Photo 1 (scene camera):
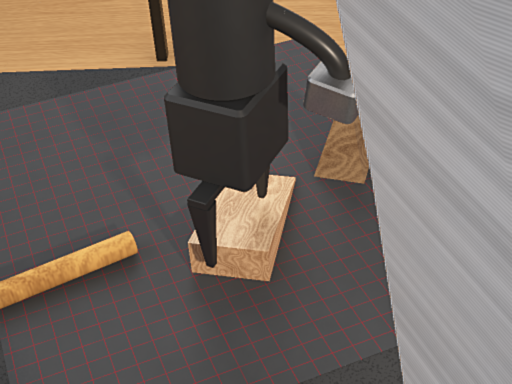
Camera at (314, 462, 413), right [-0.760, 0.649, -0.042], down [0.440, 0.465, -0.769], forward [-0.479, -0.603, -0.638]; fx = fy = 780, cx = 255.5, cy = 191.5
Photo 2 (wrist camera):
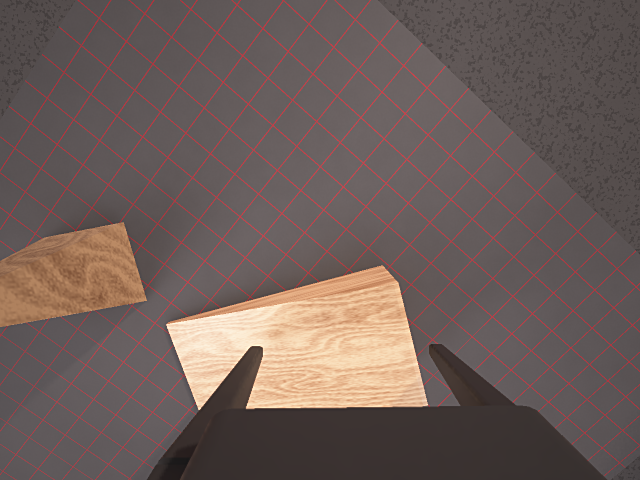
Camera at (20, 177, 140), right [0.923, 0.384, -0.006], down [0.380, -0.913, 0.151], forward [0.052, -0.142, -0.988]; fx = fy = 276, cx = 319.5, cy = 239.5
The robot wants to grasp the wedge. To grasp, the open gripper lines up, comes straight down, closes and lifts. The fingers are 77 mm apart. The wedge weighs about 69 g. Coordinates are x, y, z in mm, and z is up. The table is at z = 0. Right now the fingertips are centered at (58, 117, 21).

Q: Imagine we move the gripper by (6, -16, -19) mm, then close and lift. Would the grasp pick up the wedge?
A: No.

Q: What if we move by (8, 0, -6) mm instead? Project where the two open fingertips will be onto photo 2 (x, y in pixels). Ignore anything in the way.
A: (280, 350) and (438, 348)
